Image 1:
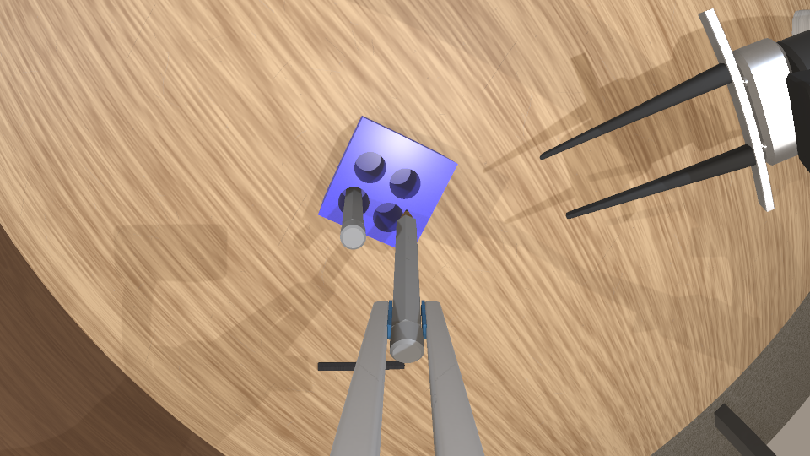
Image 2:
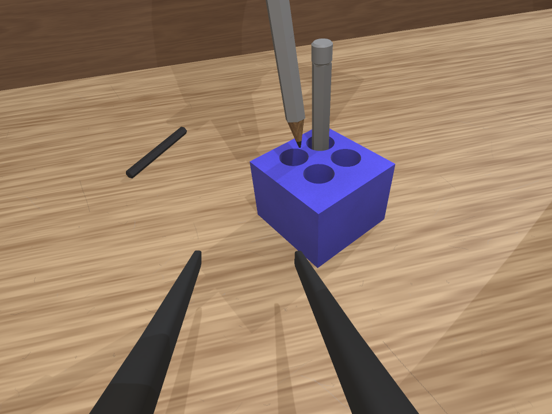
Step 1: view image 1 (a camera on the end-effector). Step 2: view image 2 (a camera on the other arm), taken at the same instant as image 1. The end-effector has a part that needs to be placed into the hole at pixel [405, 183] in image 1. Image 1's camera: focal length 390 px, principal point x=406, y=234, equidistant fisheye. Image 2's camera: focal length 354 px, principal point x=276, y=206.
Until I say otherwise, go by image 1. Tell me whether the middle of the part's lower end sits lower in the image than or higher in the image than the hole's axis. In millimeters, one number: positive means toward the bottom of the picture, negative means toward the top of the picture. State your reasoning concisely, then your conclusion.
Leading end at x=406, y=210, hole at x=405, y=183
Gap along the axis ≈ 14.4 mm
Pushed straight in, it lands at x=403, y=203
Its miss has a component of 19.9 px toward the bottom of the picture
Scale that way ≈ 1.73 px/mm
Offset = 19.9 / 1.73 = 11.5 mm
Answer: 11.5
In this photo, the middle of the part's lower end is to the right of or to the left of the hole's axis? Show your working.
Leading end at x=406, y=210, hole at x=405, y=183
Gap along the axis ≈ 14.4 mm
Pushed straight in, it lands at x=403, y=203
Its miss has a component of 1.7 px left
Scale that way ≈ 1.76 px/mm
Offset = 1.7 / 1.76 = 1.0 mm
Answer: left
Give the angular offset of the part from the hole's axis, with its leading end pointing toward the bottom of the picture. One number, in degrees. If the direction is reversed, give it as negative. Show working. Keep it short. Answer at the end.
Leading end at x=406, y=210
50 mm back along its center line: x=406, y=261
If it were straight, that would be at x=421, y=242
The difference has a component of 19.5 px toward the bottom of the picture
At about 2.24 px/mm, that's 19.5 / 2.24 = 8.7 mm
Its back end leans asin(8.7 / 50) = 10° that way, so its leading end points toward the top of the picture
Answer: -10
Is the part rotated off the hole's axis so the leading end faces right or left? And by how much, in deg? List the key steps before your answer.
Leading end at x=406, y=210
50 mm back along its center line: x=406, y=261
If it were straight, that would be at x=421, y=242
The difference has a component of 14.5 px left
At about 2.39 px/mm, that's 14.5 / 2.39 = 6.1 mm
Its back end leans asin(6.1 / 50) = 7° that way, so its leading end points right
Answer: right, 7°
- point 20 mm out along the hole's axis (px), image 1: x=409, y=191
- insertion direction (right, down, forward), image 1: [-0.12, -0.32, 0.94]
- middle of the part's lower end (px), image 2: x=299, y=147
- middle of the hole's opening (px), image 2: x=318, y=173
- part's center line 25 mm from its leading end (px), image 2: x=292, y=102
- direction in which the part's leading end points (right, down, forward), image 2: [0.18, 0.82, 0.54]
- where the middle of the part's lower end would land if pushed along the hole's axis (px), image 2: x=300, y=168
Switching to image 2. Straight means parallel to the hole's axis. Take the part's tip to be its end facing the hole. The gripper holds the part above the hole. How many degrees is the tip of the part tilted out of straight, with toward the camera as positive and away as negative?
+10°
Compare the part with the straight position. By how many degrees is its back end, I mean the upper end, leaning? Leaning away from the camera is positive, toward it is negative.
+10°
